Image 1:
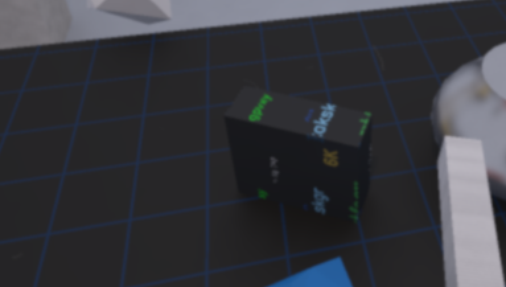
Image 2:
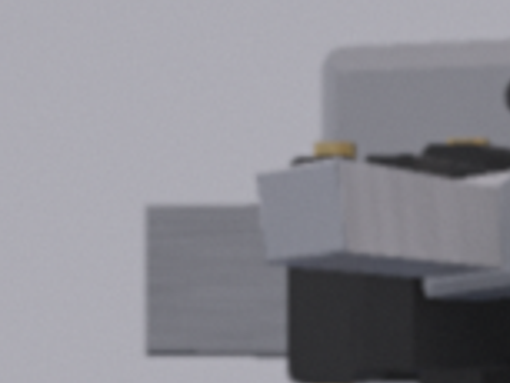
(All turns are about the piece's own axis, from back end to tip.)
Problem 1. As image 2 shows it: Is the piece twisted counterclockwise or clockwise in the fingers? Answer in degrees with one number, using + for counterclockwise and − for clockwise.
7.4

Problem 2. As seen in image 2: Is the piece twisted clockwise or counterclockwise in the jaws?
counterclockwise

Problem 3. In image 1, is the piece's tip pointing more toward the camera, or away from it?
away
